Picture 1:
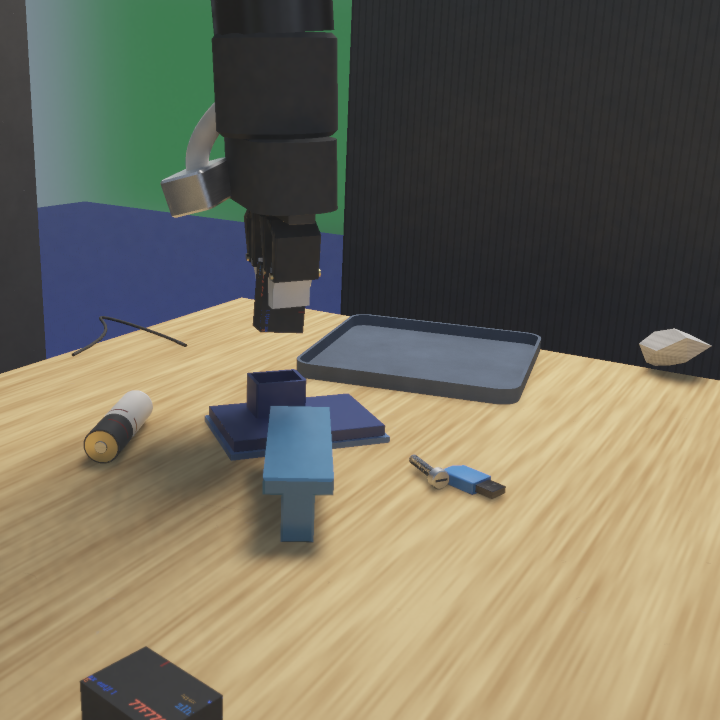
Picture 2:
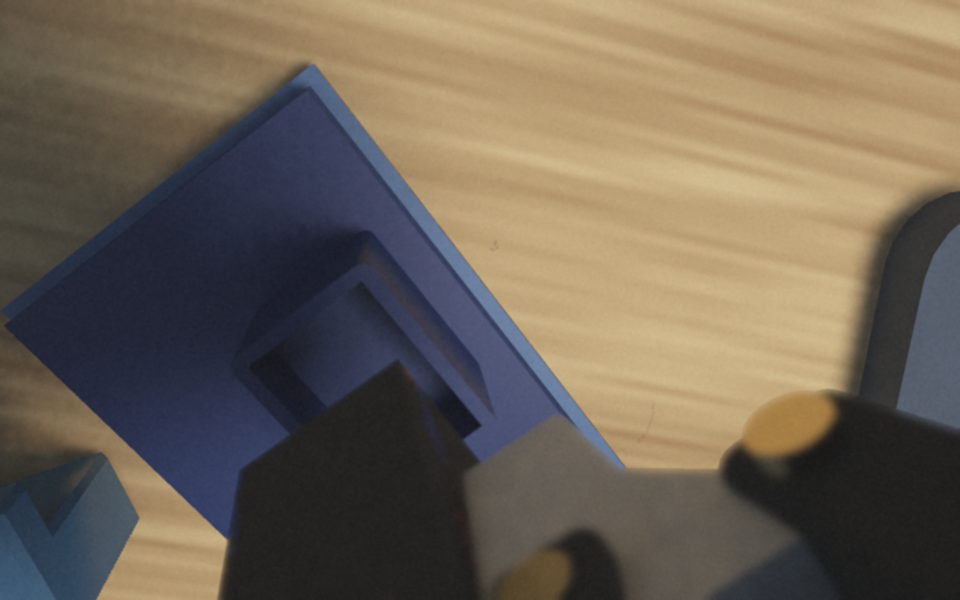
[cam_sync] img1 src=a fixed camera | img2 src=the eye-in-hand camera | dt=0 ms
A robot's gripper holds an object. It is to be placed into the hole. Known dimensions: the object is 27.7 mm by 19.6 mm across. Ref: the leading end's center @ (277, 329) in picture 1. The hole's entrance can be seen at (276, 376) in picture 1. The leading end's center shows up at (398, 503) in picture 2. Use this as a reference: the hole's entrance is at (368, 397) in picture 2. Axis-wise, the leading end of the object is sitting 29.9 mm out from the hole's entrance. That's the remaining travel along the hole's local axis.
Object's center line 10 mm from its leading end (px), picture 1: (278, 314)
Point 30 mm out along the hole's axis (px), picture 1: (277, 331)
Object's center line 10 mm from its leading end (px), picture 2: (408, 563)
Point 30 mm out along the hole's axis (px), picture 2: (363, 514)
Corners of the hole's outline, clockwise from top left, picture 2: (247, 367), (361, 281), (482, 425), (374, 503)
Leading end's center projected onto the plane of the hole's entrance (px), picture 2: (394, 389)
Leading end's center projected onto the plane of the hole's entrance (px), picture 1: (276, 374)
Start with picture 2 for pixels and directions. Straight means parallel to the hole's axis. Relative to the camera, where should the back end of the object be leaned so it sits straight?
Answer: Toward the camera
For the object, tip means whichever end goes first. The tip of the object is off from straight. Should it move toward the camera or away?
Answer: away
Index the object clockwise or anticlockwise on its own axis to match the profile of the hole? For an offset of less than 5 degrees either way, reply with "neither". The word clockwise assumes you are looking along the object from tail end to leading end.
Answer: neither
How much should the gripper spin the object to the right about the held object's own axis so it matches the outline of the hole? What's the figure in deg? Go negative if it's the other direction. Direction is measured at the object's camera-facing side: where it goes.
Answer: -2
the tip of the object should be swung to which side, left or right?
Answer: right
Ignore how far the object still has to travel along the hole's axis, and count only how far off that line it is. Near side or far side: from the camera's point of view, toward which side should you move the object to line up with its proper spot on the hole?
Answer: Far side
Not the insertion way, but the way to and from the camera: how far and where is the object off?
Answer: 1.1 mm too close to the camera
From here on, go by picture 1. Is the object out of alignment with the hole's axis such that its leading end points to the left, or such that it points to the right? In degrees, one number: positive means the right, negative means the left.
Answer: -3
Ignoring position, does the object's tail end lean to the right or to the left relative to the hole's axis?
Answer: Right
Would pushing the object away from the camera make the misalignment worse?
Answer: Yes
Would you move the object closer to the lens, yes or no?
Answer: Yes
